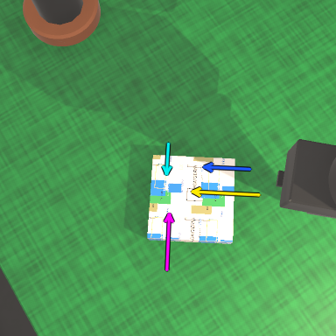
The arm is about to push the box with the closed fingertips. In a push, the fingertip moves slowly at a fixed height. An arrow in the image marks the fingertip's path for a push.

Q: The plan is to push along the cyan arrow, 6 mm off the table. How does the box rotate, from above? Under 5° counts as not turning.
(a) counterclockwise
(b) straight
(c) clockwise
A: a
